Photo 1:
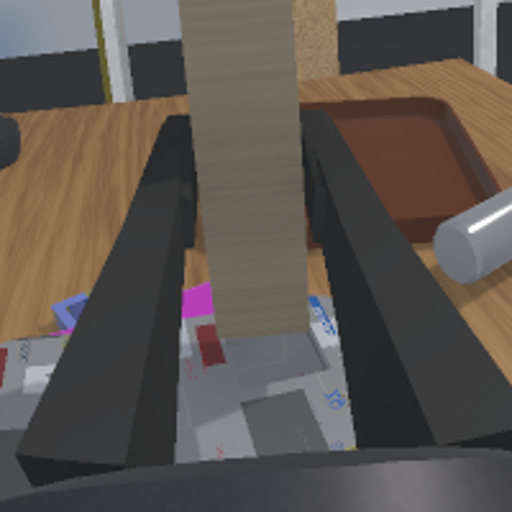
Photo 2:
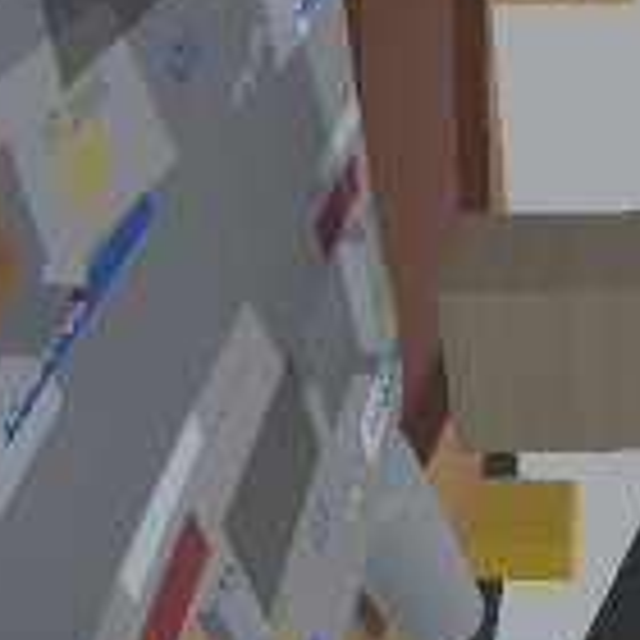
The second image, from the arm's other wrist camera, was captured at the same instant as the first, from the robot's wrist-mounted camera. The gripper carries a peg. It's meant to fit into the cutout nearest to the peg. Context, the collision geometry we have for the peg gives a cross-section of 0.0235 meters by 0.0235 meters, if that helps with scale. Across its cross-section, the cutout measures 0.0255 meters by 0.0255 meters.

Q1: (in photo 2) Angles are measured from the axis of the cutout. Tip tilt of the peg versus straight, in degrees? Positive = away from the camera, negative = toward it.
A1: -2°

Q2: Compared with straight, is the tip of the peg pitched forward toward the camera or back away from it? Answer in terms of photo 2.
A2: The tip is pitched forward toward the camera.

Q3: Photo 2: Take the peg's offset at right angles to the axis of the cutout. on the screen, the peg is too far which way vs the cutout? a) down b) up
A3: b
